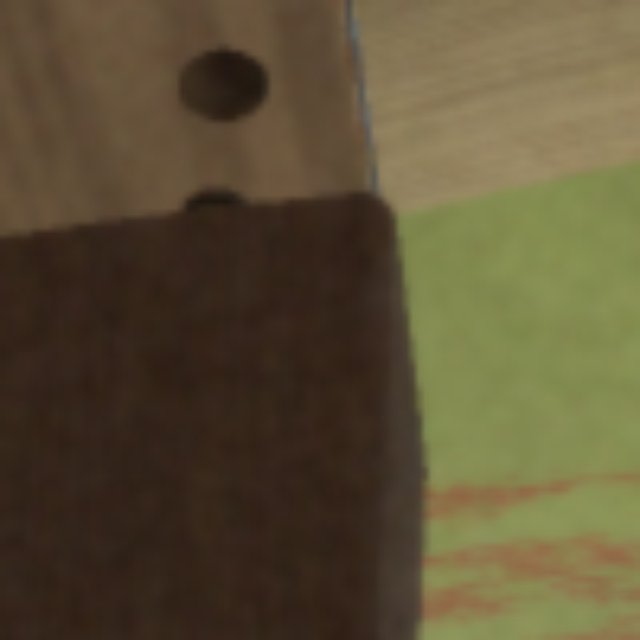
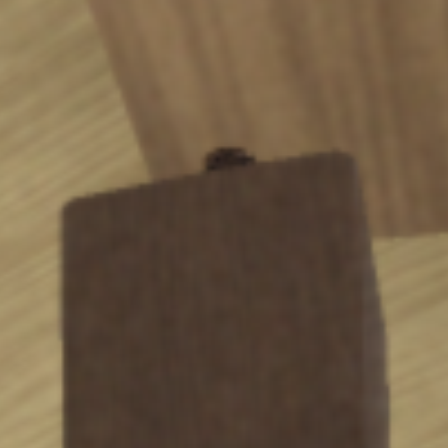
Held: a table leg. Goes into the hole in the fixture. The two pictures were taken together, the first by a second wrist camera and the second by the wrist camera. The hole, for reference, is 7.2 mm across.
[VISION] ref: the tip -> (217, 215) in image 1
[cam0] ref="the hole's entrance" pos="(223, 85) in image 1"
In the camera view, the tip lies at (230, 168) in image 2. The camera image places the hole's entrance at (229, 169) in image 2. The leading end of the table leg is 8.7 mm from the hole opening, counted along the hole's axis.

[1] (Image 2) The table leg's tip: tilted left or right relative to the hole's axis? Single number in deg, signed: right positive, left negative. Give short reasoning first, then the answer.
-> Tip at (230, 168)
30 mm back along its center line: (235, 356)
If it were straight, that would be at (223, 356)
The difference has a component of 12.1 px right
At about 10.27 px/mm, that's 12.1 / 10.27 = 1.2 mm
Its back end leans asin(1.2 / 30) = 2° that way, so its tip points left
Answer: -2
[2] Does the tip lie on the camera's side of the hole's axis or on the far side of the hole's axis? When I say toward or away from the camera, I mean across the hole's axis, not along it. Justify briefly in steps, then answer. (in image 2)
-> Image 2: tip at (230, 168), hole at (229, 169)
Image 1: tip at (217, 215), hole at (223, 85)
Let g be the gap along the axis, d the offset away from image 2's camera, and s the offset to the right in image 2
s ≈ 0.1 mm
In image 2 it looks -0.1 mm out along the axis: 0.62 g + 0.78 d = -0.1
In image 1 it looks 10.5 mm out along the axis: 0.55 g - 0.84 d - 0.07 s = 10.5
Solving: g = 8.5 mm, d = -6.9 mm
Answer: Camera's side
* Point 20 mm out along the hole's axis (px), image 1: (226, 234)
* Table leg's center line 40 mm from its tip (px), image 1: (196, 595)
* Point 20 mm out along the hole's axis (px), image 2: (225, 277)
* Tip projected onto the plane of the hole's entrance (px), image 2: (232, 125)
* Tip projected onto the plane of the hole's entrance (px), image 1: (216, 153)
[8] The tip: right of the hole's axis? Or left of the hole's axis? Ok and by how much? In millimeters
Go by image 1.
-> Left, 0.7 mm
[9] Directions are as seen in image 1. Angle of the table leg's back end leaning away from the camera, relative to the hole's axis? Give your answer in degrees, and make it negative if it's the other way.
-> 0
